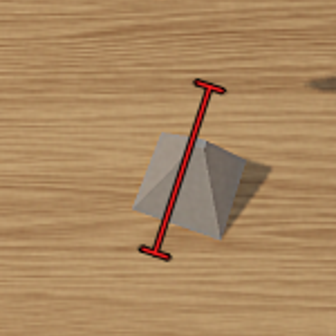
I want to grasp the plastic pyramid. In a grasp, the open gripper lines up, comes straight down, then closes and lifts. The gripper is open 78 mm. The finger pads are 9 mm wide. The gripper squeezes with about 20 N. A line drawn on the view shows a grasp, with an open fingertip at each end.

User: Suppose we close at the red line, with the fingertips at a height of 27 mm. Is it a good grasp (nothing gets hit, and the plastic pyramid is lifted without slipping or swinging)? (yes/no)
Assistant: yes
